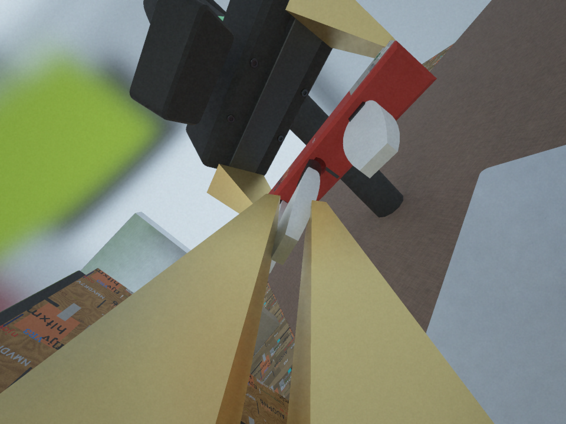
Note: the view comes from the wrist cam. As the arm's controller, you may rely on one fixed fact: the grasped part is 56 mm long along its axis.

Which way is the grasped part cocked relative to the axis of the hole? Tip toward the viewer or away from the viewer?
Away

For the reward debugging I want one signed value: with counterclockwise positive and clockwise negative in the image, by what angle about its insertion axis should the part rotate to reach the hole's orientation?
-11°

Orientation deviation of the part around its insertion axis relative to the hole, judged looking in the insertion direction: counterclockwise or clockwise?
counterclockwise

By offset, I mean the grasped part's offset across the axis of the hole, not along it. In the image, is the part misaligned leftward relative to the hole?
Yes

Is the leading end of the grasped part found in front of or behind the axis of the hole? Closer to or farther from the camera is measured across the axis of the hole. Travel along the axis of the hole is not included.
In front

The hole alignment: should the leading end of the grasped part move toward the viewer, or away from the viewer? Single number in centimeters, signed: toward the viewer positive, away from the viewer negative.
-0.16

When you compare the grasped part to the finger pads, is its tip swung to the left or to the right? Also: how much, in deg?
Right, 6°
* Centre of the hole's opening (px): (315, 167)
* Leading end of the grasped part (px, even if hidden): (310, 169)
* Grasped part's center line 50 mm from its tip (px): (288, 235)
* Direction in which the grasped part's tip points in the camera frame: [0.21, -0.49, 0.84]
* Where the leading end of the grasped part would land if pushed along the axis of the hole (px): (311, 163)
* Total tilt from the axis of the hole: 5°
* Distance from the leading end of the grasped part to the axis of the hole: 0.24 cm
